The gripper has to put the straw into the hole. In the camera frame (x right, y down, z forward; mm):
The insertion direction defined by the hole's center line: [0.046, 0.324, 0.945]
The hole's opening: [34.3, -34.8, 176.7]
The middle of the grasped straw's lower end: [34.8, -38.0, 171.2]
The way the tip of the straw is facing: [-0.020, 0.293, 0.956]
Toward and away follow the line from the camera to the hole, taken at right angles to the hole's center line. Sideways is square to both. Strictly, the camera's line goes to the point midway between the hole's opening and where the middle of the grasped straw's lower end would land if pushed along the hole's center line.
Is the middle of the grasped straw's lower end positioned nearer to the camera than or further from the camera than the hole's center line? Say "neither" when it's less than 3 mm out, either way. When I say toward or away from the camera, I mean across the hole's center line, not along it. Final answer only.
neither
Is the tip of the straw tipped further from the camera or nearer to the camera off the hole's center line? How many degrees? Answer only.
Further, 1°
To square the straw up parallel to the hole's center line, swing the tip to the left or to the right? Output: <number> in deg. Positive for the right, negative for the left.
+4
